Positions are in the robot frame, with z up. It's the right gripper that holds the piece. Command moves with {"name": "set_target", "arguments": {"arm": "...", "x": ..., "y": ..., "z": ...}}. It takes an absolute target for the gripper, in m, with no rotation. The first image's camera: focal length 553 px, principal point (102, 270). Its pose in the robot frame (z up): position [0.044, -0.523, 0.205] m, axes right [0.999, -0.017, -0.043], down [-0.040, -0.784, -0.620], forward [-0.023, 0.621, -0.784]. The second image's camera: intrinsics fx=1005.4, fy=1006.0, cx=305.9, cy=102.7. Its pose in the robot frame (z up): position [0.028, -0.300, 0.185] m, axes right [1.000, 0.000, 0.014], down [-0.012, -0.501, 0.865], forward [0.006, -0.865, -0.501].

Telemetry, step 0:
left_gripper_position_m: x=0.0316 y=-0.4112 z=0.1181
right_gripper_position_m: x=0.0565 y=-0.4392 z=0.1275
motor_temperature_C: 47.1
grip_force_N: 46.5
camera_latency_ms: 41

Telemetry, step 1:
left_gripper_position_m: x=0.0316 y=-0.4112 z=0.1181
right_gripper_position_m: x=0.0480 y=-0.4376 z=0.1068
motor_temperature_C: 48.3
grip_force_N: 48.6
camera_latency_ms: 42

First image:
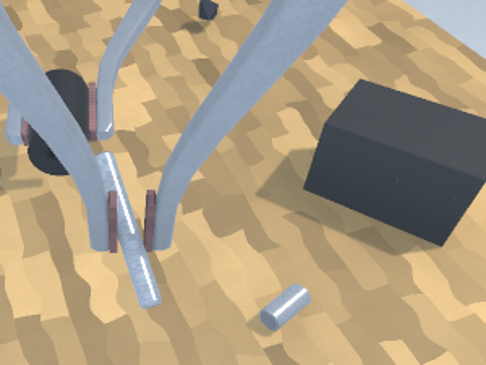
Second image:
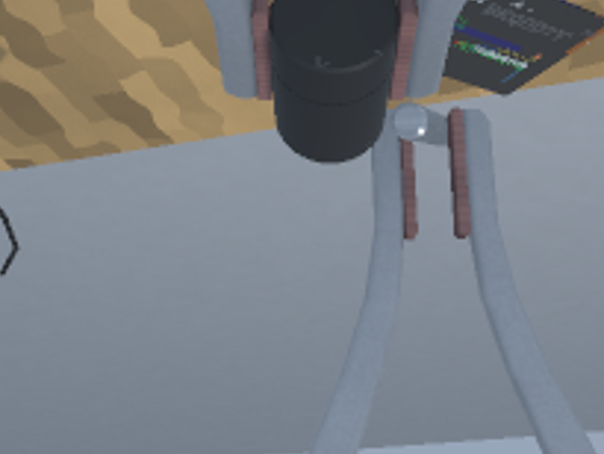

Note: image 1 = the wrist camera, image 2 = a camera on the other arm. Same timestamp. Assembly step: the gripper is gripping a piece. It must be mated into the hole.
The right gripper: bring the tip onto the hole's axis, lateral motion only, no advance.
{"name": "set_target", "arguments": {"arm": "right", "x": 0.0373, "y": -0.4376, "z": 0.1065}}

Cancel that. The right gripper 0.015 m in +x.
{"name": "set_target", "arguments": {"arm": "right", "x": 0.0630, "y": -0.4376, "z": 0.1068}}

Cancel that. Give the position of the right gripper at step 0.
x=0.0565 y=-0.4392 z=0.1275

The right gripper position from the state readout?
x=0.0480 y=-0.4376 z=0.1068
